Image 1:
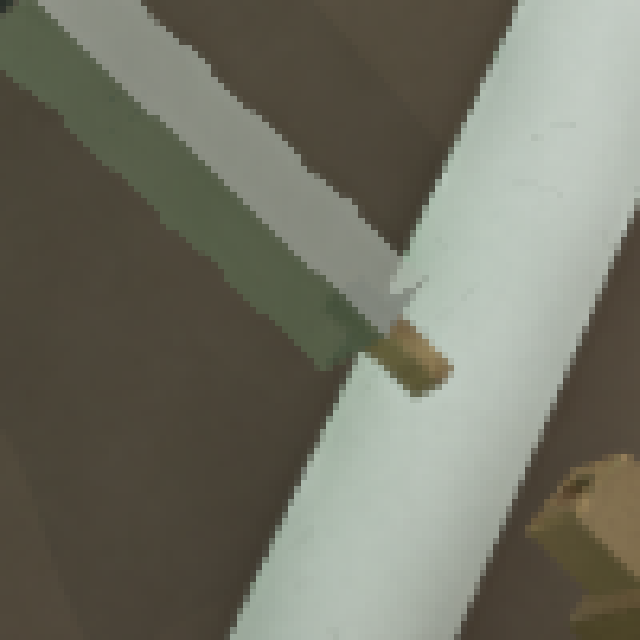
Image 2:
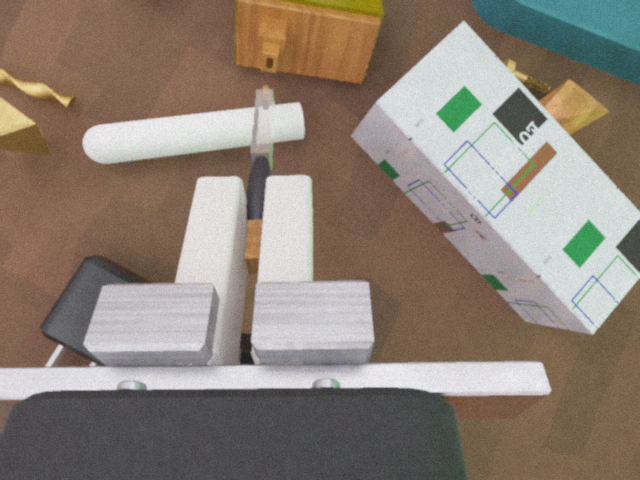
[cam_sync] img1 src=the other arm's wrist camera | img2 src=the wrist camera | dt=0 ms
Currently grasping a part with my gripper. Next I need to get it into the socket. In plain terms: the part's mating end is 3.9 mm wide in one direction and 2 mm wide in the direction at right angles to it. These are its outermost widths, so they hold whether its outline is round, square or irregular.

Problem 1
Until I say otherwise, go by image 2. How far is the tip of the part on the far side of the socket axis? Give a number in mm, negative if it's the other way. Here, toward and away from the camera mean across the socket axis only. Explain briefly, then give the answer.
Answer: Image 2: leading end at (266, 90), socket at (269, 63)
Image 1: leading end at (435, 383), socket at (573, 489)
Let g be the gap along the axis, d the offset away from image 2's camera, and s the offset to the right in image 2
s ≈ -0.1 mm
In image 2 it looks 8.8 mm out along the axis: 0.53 g + 0.85 d = 8.8
In image 1 it looks 11.3 mm out along the axis: 0.97 g + 0.22 d - 0.09 s = 11.3
Solving: g = 10.8 mm, d = 3.6 mm
Final answer: 3.6
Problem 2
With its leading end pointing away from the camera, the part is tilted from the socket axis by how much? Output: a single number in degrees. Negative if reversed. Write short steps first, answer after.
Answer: If it were straight, the part would be seen about 35° from end-on
It's seen about 33° from end-on
Its rear end leans 35 - 33 = 2° toward the camera, so its leading end points away from the camera
Final answer: 2
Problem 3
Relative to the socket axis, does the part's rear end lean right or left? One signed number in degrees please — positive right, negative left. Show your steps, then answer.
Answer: Leading end at (266, 90)
50 mm back along its center line: (259, 195)
If it were straight, that would be at (255, 198)
The difference has a component of 3.5 px right
At about 3.67 px/mm, that's 3.5 / 3.67 = 1.0 mm
Its rear end leans asin(1.0 / 50) = 1° that way, so its leading end points left
Final answer: 1
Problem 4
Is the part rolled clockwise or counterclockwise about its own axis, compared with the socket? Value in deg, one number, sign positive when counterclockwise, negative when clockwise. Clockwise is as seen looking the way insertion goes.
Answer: 11
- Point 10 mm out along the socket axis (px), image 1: (465, 384)
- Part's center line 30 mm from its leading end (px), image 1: (103, 65)
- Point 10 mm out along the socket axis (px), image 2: (267, 79)
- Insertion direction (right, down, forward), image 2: [0.00, -0.80, 0.60]
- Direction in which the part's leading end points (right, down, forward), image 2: [-0.03, -0.78, 0.63]
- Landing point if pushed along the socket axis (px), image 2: (268, 72)
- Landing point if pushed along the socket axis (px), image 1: (550, 495)
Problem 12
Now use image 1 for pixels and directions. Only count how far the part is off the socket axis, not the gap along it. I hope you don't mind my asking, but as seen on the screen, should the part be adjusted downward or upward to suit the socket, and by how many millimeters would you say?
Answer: Upward, 1.3 mm
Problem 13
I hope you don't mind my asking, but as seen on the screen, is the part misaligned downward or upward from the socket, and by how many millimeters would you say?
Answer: Downward, 1.3 mm
